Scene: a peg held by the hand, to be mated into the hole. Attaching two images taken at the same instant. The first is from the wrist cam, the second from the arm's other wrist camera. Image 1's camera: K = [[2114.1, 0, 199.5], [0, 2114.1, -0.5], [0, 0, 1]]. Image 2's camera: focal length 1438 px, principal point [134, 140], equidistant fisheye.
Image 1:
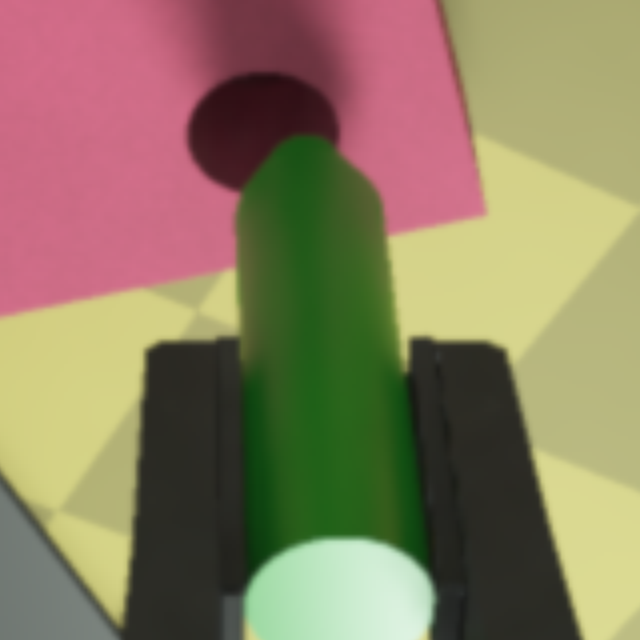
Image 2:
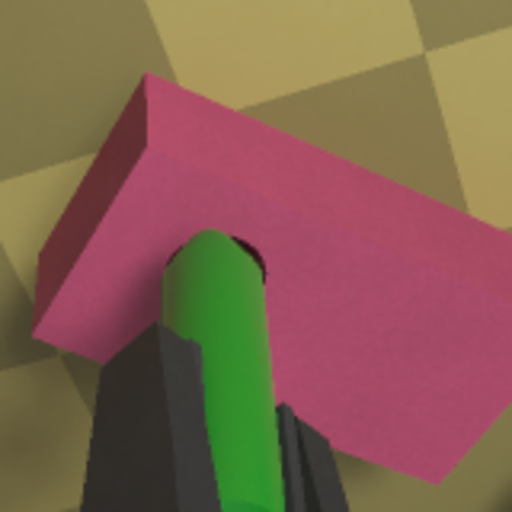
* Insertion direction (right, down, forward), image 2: [0.00, -0.54, 0.84]
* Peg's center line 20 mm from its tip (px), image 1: [320, 355]
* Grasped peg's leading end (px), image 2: [210, 248]
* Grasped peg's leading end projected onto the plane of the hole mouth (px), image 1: [305, 161]
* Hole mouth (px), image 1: [262, 135]
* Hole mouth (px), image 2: [215, 275]
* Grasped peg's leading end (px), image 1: [305, 163]
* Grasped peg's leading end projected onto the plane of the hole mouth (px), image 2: [209, 247]
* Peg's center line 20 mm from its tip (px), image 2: [217, 378]
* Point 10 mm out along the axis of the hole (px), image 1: [266, 225]
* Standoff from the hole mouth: 0 mm
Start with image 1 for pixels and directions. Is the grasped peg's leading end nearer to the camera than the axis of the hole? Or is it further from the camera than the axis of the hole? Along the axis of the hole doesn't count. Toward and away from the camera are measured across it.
Further
